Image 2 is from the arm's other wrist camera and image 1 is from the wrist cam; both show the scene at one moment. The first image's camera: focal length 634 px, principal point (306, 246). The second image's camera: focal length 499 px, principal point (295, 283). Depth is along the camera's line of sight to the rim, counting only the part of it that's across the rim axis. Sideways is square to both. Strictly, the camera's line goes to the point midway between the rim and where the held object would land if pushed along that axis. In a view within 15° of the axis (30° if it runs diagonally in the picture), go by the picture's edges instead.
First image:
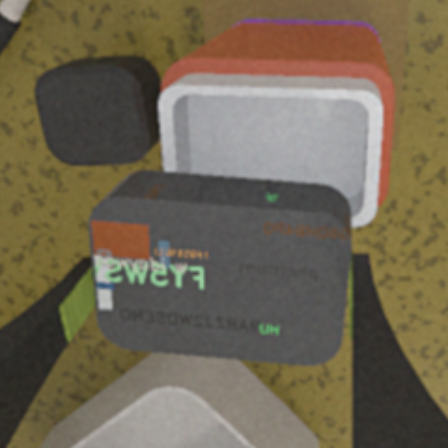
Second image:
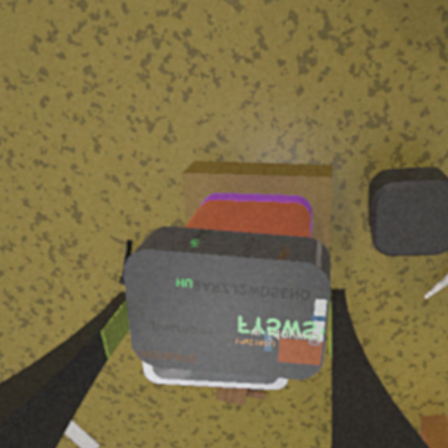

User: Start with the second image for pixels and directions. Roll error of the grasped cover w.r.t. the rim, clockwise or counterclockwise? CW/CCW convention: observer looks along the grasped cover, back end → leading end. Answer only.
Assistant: clockwise
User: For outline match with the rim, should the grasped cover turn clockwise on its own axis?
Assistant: no
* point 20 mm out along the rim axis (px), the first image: (258, 187)
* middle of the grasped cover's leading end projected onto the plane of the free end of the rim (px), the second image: (238, 287)
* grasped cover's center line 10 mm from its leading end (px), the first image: (225, 268)
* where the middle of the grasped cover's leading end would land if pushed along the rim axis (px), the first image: (233, 248)
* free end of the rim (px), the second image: (213, 348)
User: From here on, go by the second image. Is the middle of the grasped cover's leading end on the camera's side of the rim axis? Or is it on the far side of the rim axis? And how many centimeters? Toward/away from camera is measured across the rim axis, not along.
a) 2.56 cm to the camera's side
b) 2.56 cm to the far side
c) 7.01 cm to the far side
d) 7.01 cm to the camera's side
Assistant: a
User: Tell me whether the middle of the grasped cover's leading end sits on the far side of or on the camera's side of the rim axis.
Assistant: camera's side
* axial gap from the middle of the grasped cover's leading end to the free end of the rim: 0.08 cm
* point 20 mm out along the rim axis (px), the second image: (199, 384)
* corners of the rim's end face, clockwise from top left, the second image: (133, 302), (288, 309), (287, 390), (145, 382)
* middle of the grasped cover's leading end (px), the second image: (237, 288)
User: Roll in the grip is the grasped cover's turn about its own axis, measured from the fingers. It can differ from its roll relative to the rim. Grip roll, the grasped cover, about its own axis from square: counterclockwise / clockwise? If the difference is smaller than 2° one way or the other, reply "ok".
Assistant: clockwise
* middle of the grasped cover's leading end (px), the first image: (233, 250)
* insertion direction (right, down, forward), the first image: [0.06, -0.42, 0.90]
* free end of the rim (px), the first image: (270, 158)
